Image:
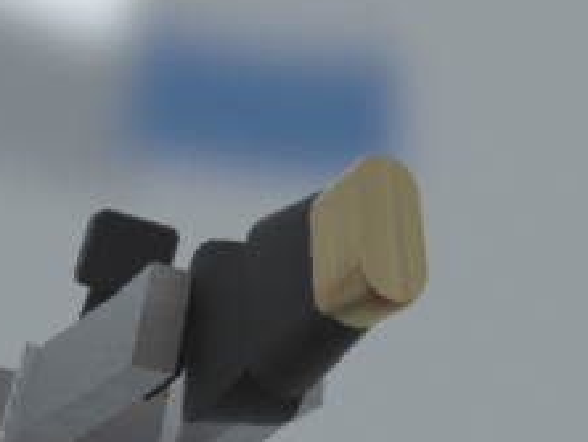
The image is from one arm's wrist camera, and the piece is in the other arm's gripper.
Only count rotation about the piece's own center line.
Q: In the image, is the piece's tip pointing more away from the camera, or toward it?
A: toward
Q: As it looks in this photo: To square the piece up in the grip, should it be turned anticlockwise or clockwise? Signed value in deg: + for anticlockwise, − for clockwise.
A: -8
